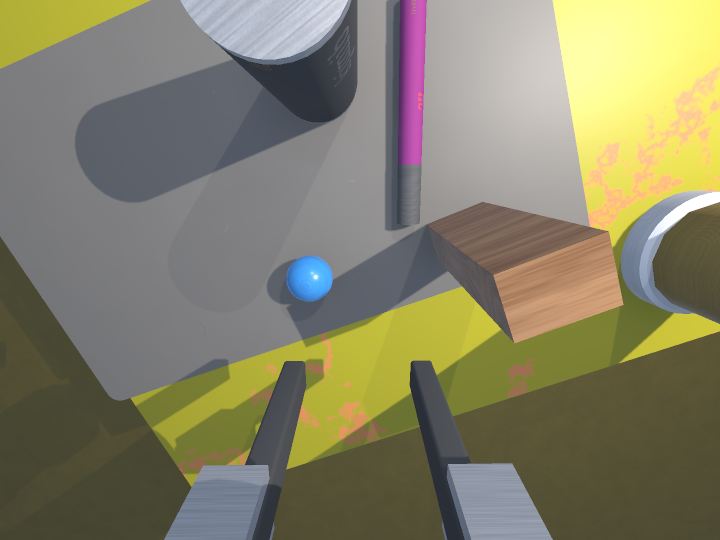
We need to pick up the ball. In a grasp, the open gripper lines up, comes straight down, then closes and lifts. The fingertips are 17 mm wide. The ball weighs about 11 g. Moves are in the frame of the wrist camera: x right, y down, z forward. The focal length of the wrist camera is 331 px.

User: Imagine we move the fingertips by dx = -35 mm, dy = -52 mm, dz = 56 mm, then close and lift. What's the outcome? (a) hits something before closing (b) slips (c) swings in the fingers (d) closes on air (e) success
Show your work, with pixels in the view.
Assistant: Open fingertips: (269, 279) and (349, 278)
Their height above the table: 17 mm
Way in: clear.
The fingers overlap it by 16 mm from their tips.
Width at the pads: 32 mm
Once gripped, the pads press on it about 10° from head-on.
Weight: about 11 g
Center of mass: (309, 278), 0 mm horizontally from the middle of where it's gripped
The pads can hold that.
Answer: e

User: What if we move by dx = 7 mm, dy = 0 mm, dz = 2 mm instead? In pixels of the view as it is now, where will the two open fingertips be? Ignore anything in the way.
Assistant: (318, 373) and (421, 372)

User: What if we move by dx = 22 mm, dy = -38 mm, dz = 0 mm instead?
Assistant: (345, 305) and (449, 305)

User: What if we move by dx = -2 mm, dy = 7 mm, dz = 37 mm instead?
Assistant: (312, 367) and (399, 367)

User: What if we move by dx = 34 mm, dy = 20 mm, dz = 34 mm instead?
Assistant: (365, 388) and (453, 388)
